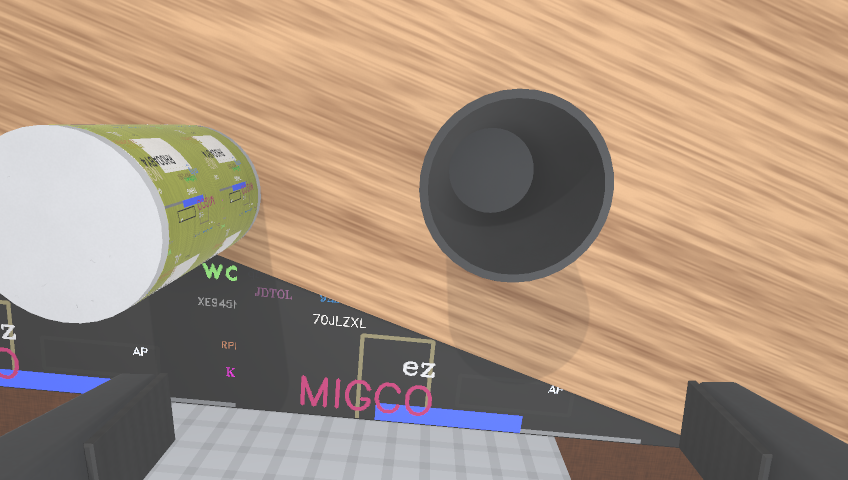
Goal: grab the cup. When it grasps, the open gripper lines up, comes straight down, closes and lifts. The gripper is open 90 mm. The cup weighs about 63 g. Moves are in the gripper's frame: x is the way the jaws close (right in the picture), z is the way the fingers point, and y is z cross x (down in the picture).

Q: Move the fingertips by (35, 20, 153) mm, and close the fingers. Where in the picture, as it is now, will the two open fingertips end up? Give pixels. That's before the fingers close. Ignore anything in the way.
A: (406, 272) and (593, 274)

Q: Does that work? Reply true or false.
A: false

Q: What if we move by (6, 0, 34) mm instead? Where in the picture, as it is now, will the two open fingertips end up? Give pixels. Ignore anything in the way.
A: (266, 329) and (636, 334)
